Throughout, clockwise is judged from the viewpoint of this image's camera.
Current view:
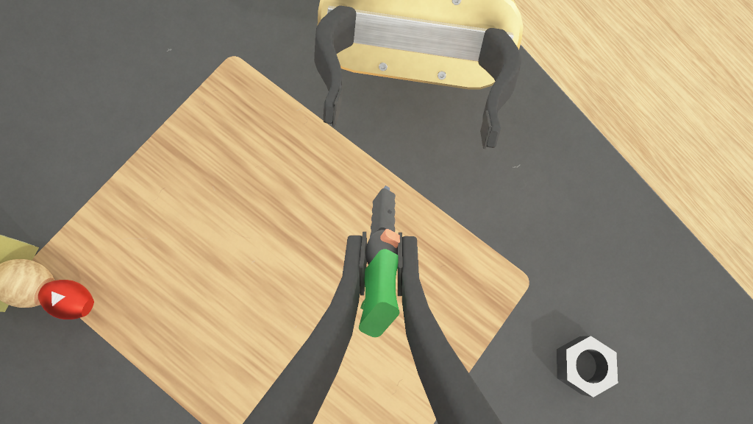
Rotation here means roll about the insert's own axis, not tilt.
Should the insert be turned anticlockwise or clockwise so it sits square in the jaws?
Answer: anticlockwise
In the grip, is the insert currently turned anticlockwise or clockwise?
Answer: clockwise
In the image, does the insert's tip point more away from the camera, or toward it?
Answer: away
